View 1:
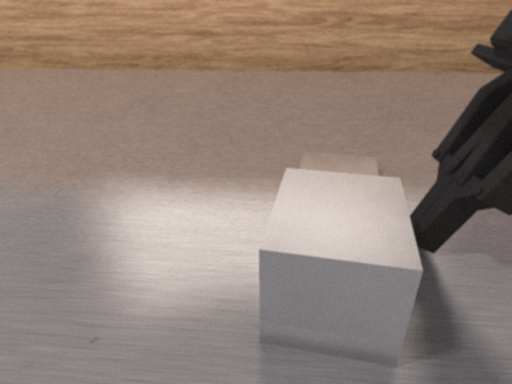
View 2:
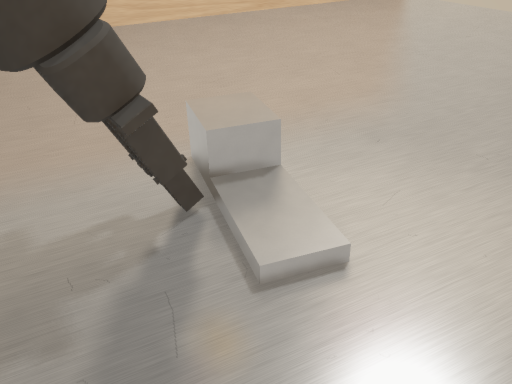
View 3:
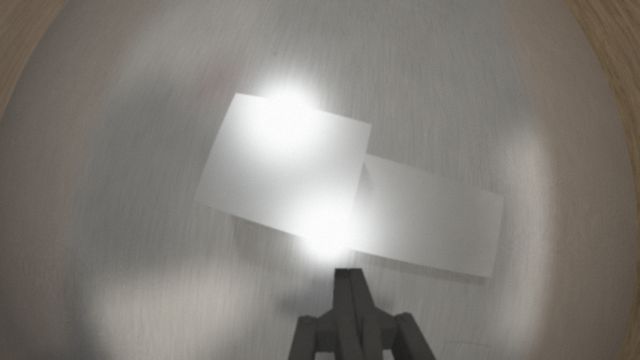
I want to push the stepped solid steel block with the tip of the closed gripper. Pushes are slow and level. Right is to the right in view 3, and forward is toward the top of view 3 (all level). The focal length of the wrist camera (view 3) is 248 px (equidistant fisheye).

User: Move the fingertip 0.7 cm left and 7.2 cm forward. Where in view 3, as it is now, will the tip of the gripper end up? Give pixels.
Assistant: [333, 155]

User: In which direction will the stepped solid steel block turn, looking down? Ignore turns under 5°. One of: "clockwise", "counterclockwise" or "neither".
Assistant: counterclockwise
